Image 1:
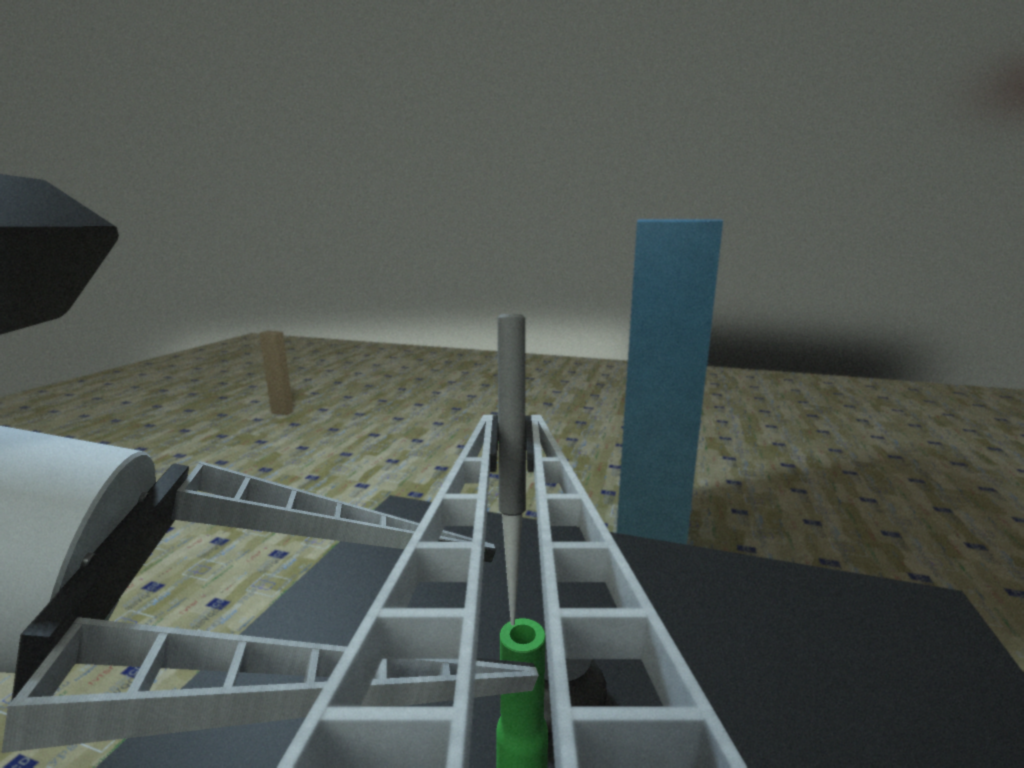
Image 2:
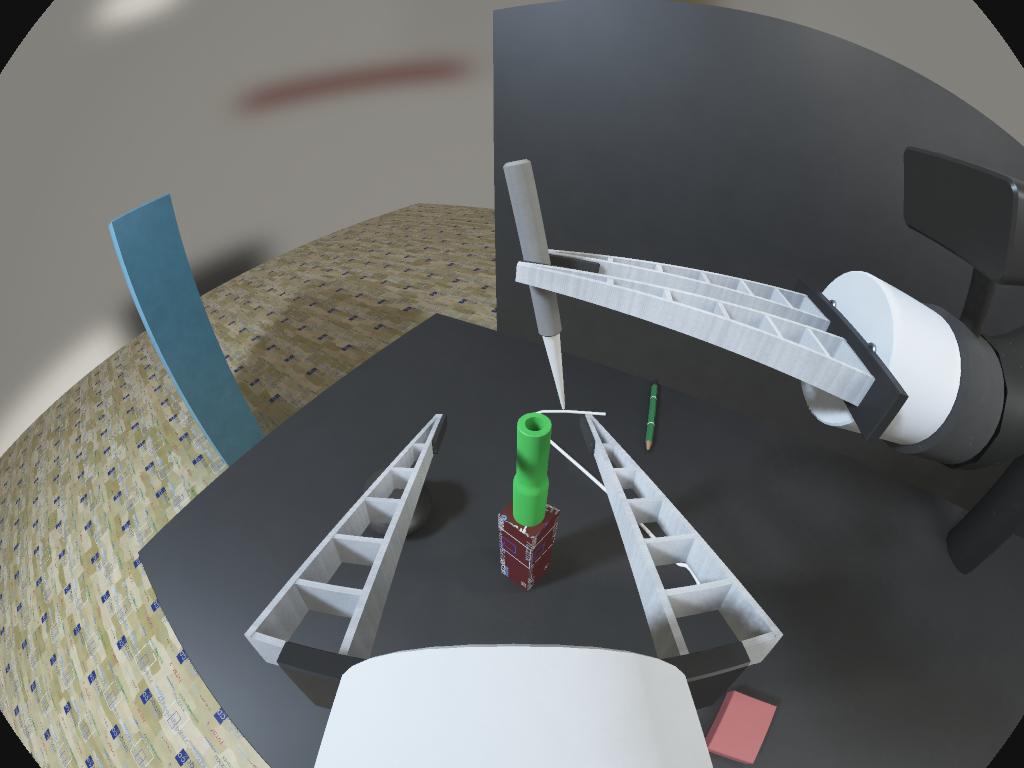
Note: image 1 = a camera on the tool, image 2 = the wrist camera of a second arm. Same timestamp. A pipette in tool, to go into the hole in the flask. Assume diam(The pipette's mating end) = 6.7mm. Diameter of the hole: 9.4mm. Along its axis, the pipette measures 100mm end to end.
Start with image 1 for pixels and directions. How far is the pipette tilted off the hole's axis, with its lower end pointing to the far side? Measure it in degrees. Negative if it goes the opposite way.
-12.4
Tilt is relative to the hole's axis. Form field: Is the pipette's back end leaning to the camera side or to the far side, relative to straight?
The back end leans 12.4° to the far side.
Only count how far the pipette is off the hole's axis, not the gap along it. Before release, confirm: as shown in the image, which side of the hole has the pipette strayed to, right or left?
Left
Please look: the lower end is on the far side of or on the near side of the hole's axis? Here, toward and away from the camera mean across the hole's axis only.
Near side
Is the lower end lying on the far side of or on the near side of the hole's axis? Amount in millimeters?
Near side, 12.7 mm
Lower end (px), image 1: x=512, y=624
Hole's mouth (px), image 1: x=522, y=634
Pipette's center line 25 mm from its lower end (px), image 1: x=512, y=549
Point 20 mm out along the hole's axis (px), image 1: x=523, y=587
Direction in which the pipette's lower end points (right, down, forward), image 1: [0.00, 1.00, 0.08]
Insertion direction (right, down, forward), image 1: [0.00, 0.96, 0.29]
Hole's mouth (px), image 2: x=534, y=423
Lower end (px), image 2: x=563, y=408
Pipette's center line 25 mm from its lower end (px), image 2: x=555, y=359
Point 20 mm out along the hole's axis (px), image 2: x=536, y=391
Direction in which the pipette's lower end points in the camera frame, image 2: [0.21, 0.78, 0.59]
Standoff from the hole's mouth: 15.7 mm
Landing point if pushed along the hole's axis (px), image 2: x=560, y=433
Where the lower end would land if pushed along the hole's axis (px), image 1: x=512, y=662
